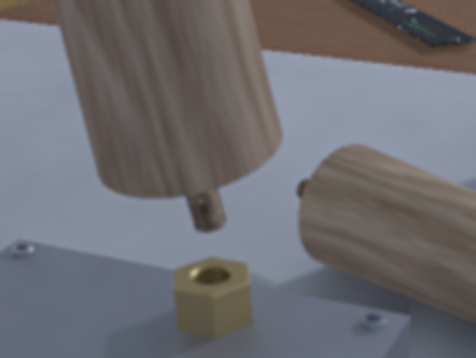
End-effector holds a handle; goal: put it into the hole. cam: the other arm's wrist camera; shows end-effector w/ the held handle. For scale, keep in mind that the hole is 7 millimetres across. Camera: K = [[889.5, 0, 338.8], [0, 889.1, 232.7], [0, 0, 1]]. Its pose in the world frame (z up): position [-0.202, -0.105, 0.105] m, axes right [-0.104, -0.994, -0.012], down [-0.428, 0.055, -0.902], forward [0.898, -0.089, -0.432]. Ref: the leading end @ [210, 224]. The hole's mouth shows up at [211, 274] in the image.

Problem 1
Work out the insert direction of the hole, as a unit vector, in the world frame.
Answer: [0.00, 0.00, -1.00]
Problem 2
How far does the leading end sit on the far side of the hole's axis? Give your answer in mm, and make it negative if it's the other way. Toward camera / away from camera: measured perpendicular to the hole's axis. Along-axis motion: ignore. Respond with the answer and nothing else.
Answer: -1.3
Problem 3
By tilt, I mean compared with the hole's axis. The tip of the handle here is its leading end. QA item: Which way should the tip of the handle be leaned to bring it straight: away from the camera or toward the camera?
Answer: The tip should be leaned 7° toward the camera.
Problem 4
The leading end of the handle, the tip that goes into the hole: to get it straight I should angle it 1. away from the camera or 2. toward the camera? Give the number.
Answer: 2
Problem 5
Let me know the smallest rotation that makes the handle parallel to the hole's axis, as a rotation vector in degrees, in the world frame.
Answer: [8, 7, 0]
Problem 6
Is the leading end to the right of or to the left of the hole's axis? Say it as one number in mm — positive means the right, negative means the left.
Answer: 0.5
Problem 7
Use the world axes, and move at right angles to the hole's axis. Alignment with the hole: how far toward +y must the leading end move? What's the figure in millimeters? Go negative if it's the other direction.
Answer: 0.6
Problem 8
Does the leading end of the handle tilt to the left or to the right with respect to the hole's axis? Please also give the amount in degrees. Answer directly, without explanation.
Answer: Right, 9 degrees
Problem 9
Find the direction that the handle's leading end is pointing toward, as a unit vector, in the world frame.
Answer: [0.12, -0.14, -0.98]
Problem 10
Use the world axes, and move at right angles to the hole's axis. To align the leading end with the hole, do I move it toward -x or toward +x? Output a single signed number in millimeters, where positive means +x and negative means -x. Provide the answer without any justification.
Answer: 1.3
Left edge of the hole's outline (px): [192, 276]
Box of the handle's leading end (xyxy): [194, 215, 226, 234]
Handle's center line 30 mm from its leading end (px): [169, 67]
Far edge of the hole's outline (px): [211, 265]
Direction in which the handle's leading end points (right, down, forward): [0.14, 0.83, 0.55]
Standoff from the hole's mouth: 10.6 mm
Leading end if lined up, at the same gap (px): [207, 222]
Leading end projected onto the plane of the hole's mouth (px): [214, 277]
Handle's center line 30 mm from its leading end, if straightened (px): [196, 57]
